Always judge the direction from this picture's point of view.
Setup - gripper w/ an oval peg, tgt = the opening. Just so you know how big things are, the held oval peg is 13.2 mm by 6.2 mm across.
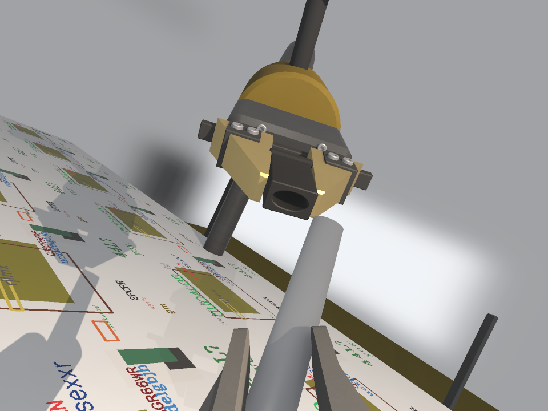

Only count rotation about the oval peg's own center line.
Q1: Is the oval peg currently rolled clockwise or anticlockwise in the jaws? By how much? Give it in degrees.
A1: Clockwise, 18°
